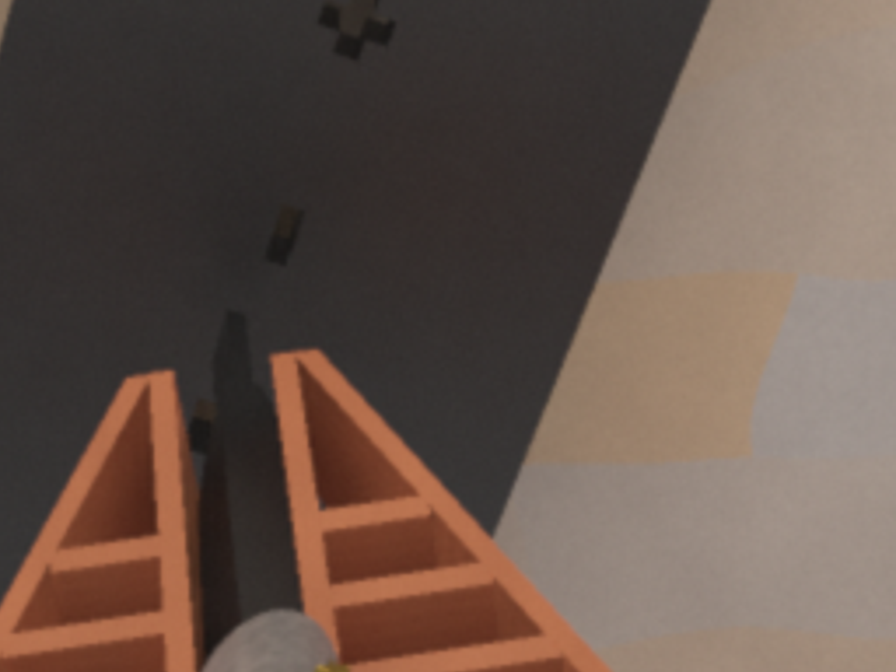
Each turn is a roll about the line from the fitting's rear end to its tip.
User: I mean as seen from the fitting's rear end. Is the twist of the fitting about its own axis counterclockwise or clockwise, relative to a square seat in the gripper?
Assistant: Clockwise

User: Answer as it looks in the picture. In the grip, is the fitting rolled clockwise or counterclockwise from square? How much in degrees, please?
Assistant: 23 deg clockwise

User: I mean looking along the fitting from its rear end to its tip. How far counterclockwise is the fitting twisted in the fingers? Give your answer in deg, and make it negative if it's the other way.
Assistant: -23
